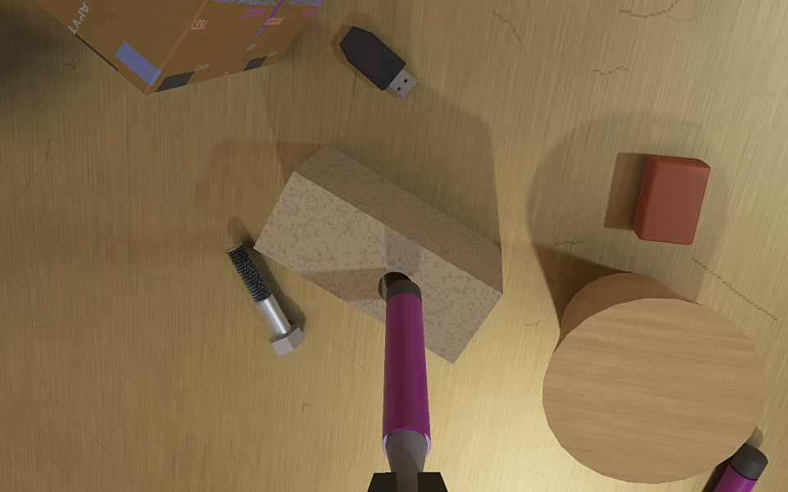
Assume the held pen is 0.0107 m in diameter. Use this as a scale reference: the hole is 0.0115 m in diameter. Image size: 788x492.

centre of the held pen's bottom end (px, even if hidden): (403, 293)
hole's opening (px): (395, 288)
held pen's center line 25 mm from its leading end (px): (404, 338)
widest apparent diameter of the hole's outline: 36 px
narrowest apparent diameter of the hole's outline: 33 px
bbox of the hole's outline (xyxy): [378, 271, 413, 305]
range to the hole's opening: 21.2 cm
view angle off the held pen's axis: 30°
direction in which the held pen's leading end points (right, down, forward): [0.01, -0.43, 0.90]
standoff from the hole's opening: 7.2 mm
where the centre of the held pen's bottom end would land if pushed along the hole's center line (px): (406, 284)

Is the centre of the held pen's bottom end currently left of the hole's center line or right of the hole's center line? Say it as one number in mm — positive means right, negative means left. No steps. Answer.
2.9

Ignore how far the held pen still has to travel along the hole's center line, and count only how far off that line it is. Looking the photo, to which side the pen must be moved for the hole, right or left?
Left

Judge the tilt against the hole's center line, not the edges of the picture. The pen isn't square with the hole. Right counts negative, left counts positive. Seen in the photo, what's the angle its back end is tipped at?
-9°

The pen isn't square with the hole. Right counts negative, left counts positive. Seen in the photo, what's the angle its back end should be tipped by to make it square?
9°

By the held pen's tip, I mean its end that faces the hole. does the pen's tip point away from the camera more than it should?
no

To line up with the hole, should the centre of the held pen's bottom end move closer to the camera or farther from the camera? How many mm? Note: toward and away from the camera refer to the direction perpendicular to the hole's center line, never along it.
2.6 mm farther

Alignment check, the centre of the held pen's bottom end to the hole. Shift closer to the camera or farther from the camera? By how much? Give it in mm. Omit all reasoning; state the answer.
2.6 mm farther
